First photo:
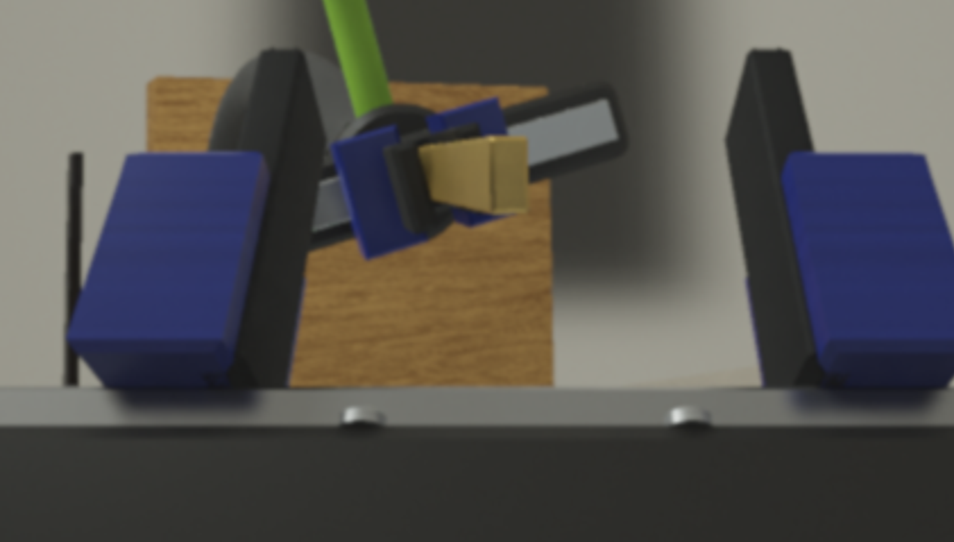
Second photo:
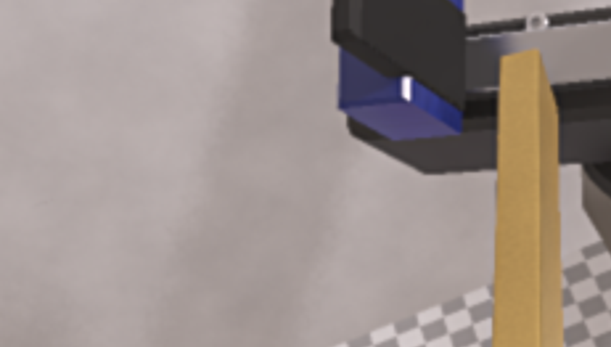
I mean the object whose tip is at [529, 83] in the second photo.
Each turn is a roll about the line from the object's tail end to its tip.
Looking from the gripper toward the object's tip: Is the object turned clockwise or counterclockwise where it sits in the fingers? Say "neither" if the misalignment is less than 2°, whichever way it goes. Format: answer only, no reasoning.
Counterclockwise

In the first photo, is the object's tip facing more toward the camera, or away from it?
Toward
